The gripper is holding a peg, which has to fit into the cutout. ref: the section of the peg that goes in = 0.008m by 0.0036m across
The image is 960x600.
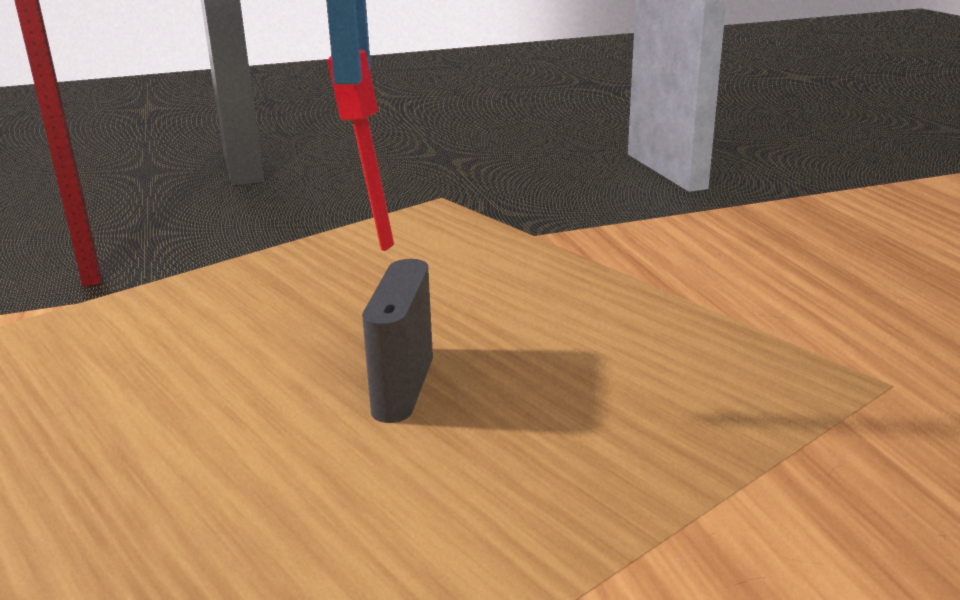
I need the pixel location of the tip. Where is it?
(387, 247)
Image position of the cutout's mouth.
(389, 308)
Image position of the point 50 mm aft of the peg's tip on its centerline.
(363, 136)
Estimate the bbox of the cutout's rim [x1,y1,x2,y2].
[383, 304, 395, 313]
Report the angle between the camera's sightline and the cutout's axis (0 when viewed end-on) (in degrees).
63°
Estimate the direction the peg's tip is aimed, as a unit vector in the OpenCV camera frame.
[0.15, 0.90, 0.41]
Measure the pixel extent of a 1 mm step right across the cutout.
2.3
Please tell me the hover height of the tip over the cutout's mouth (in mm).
28 mm
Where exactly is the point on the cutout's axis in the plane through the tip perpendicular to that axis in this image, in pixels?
(385, 250)
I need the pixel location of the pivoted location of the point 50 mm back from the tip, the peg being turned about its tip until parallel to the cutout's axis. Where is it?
(379, 135)
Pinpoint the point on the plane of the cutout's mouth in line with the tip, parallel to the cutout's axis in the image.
(391, 306)
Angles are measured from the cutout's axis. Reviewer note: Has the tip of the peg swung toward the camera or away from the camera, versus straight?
The tip has swung 2° toward the camera.
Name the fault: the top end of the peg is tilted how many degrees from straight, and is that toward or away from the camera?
2 degrees away from the camera
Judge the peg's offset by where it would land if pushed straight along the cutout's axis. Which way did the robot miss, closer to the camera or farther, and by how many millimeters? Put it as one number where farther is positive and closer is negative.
+2 mm
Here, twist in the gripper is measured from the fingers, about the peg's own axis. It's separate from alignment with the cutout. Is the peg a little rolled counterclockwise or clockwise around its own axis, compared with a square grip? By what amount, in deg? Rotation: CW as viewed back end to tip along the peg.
clockwise, 23°
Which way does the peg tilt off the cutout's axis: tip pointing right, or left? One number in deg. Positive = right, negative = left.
7
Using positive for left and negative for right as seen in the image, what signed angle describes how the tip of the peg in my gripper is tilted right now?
-7°
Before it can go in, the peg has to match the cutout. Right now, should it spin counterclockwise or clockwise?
counterclockwise
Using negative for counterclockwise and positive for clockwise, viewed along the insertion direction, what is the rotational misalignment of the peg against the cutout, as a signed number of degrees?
+20°
